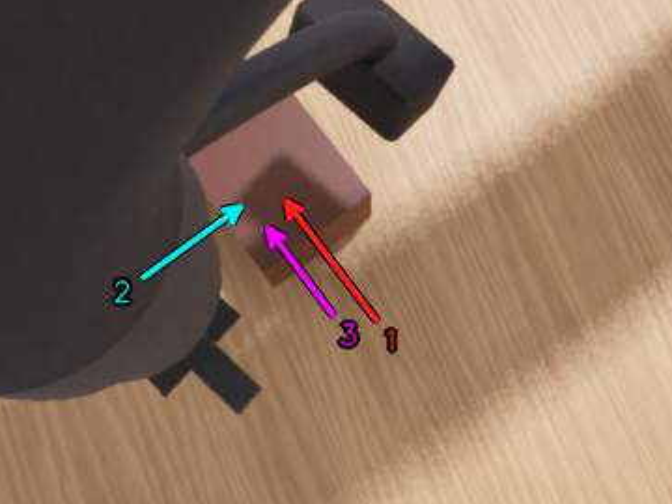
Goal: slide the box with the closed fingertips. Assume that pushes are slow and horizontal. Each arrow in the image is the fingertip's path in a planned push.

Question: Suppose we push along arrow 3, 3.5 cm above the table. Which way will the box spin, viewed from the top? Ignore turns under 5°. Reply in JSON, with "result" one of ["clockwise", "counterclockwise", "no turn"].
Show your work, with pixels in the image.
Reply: The push goes from (332, 314) to (269, 229).
In the image, it goes mostly up.
The center of mass is at (277, 186). Projected to the push's height, it's at (274, 178).
The push's line passes left of the center of mass.
Pushing up, left of the center of mass, turns it clockwise.
Answer: {"result": "clockwise"}
